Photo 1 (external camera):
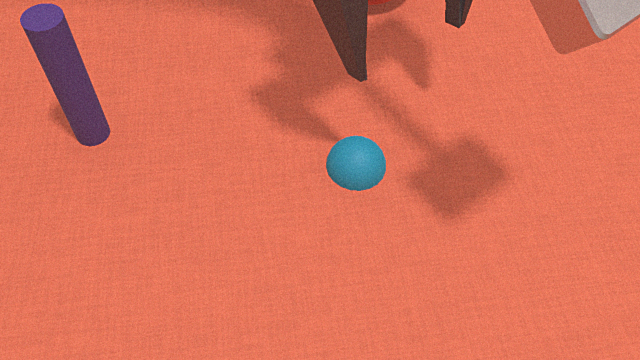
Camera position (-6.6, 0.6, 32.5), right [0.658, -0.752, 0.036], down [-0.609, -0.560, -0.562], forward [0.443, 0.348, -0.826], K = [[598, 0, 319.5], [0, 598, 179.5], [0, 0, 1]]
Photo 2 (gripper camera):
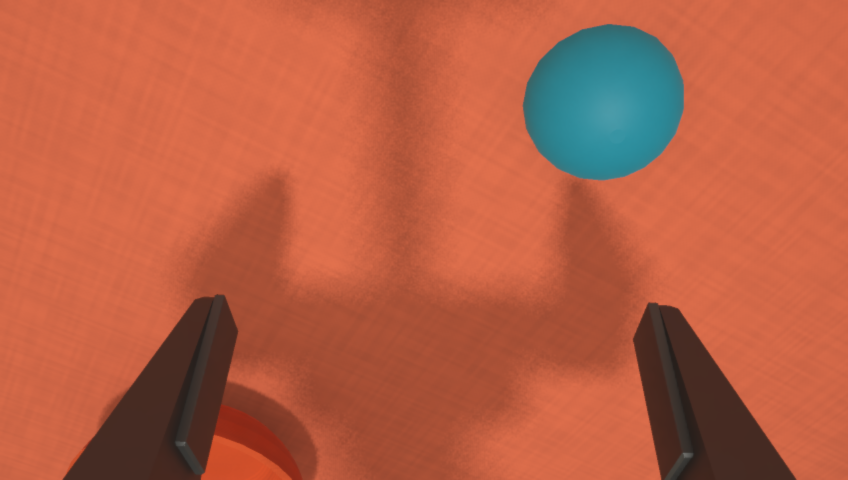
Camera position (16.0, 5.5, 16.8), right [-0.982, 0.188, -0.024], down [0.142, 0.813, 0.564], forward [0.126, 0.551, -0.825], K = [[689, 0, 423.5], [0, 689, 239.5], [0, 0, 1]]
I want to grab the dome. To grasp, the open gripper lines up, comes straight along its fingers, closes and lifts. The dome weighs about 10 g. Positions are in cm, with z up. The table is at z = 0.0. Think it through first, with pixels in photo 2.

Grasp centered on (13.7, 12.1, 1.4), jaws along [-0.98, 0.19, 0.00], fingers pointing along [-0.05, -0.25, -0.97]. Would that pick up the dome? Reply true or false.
Open fingertips: (431, 84) and (749, 88)
Their height above the table: 1.4 cm
Way in: clear.
The fingers overlap it by 0.7 cm from their tips.
They meet a corner or a slope.
That's too steep for friction to hold.
Answer: false
